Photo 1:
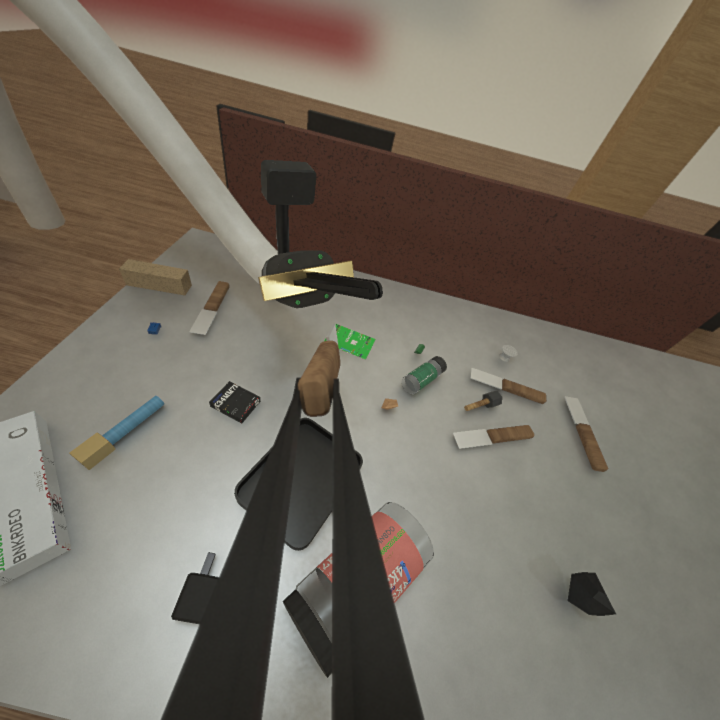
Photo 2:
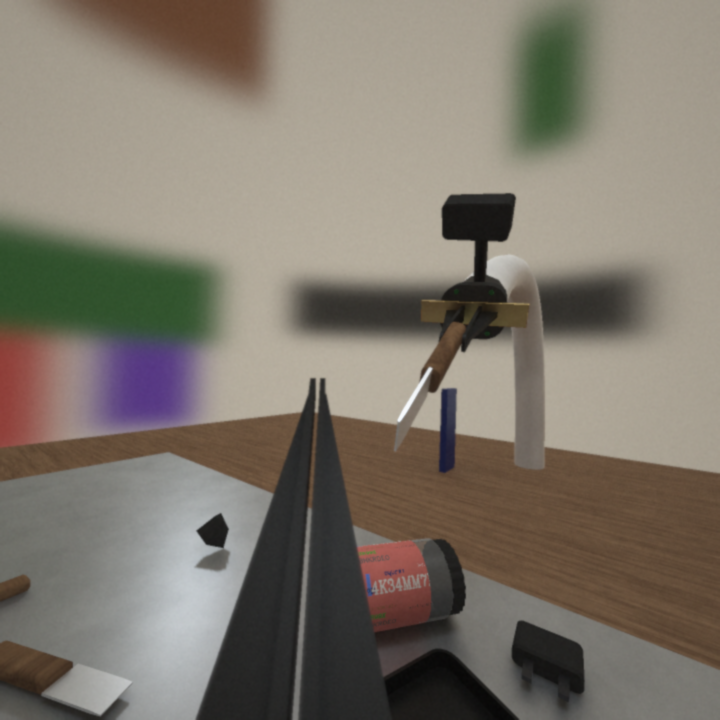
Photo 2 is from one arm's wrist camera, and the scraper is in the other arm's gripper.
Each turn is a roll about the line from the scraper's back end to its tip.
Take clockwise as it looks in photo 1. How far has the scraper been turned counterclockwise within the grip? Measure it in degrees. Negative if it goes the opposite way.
9

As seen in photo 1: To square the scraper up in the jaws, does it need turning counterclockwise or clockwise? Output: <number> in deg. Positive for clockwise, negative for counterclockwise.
9

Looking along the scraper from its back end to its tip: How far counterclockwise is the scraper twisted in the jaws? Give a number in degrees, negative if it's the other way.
9
